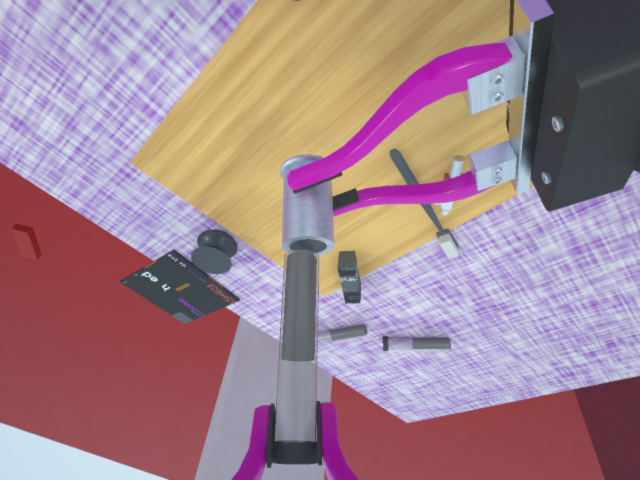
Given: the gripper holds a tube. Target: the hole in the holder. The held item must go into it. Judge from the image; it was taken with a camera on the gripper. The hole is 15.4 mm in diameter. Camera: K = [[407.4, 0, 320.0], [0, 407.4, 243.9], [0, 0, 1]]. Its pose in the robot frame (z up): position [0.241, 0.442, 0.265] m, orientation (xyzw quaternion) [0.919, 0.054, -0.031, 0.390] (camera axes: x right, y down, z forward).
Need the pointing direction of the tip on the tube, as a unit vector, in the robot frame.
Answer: [-0.10, 0.35, -0.93]
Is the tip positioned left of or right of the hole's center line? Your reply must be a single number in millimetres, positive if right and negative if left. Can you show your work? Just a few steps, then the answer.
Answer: Tip at [302, 254], hole at [308, 246]
Gap along the axis ≈ 2.2 mm
Pushed straight in, it lands at [302, 249]
Its miss has a component of 6.2 px left
Scale that way ≈ 2.43 px/mm
Offset = 6.2 / 2.43 = 2.6 mm
So: -2.6
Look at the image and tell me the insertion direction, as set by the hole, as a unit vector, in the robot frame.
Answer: [-0.14, 0.35, -0.93]
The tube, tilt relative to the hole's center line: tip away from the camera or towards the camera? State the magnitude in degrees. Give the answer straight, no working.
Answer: 0°
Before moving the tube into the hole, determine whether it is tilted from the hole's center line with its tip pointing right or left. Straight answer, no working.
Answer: Right
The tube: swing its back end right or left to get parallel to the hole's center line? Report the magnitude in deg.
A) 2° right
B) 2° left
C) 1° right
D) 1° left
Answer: A
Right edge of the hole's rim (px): [327, 246]
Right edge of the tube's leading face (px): [317, 255]
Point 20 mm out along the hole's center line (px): [308, 294]
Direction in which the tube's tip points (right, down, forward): [0.02, -0.92, 0.39]
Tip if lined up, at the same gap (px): [308, 251]
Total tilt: 2°
